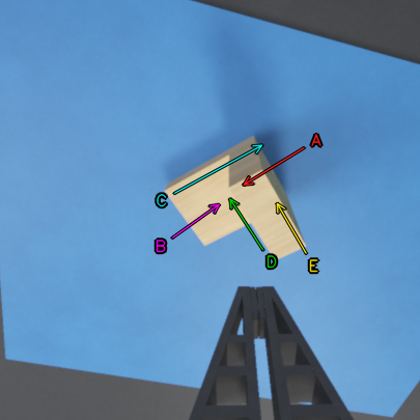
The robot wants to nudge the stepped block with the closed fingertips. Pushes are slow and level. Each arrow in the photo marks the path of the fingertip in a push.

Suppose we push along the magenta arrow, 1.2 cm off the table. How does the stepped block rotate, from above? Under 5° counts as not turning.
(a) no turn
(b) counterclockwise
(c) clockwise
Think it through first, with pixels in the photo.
The push goes from [172, 237] to [218, 204].
In the photo, it goes mostly right.
The center of mass is at [245, 194]. Projected to the push's height, it's at [244, 186].
The push's line passes through the center of mass.
Pushing right, through the center of mass, slides it with almost no turn.
Answer: a
